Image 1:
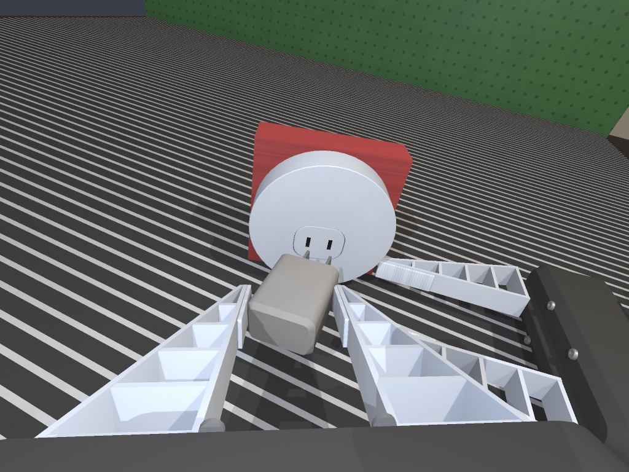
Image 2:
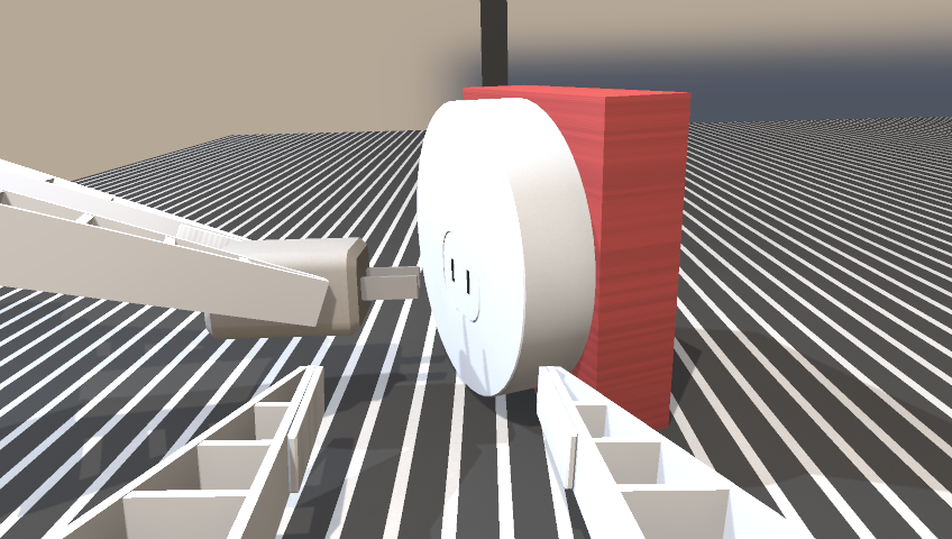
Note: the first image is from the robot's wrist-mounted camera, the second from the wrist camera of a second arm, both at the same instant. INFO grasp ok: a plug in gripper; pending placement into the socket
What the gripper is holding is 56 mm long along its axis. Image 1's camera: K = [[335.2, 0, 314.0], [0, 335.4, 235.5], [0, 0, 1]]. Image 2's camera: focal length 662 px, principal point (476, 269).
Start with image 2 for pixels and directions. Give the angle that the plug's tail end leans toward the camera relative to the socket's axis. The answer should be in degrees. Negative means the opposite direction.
-18
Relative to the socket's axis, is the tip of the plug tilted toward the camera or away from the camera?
Toward
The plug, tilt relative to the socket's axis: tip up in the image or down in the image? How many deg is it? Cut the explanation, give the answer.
Down, 7 deg
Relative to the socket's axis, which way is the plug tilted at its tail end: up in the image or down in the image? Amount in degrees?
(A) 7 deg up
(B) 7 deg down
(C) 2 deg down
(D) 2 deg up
A
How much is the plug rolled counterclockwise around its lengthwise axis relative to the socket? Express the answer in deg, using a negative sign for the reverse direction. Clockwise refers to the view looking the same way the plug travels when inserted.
6
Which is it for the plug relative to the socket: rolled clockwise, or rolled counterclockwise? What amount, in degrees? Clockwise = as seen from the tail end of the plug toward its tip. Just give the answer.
Counterclockwise, 6 deg
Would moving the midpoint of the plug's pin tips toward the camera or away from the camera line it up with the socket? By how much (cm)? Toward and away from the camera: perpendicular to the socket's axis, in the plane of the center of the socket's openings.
0.0 cm
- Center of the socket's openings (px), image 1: (318, 243)
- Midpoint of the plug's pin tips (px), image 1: (319, 257)
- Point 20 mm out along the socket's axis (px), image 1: (319, 266)
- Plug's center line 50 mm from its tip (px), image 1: (283, 322)
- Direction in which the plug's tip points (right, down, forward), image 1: [0.33, -0.52, 0.79]
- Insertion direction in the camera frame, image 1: [0.00, -0.60, 0.80]
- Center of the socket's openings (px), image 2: (460, 276)
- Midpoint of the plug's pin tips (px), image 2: (419, 281)
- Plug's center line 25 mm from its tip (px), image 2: (330, 284)
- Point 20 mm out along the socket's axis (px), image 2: (393, 285)
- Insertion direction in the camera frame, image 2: [0.93, -0.13, 0.35]
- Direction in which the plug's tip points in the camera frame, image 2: [1.00, -0.03, 0.04]
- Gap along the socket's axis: 1.2 cm
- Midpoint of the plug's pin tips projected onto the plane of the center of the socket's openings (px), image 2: (460, 275)
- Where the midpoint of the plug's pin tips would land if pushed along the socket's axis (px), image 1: (318, 243)
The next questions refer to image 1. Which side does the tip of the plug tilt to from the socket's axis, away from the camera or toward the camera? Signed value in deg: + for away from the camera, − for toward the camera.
4
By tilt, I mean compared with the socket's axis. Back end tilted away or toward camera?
toward
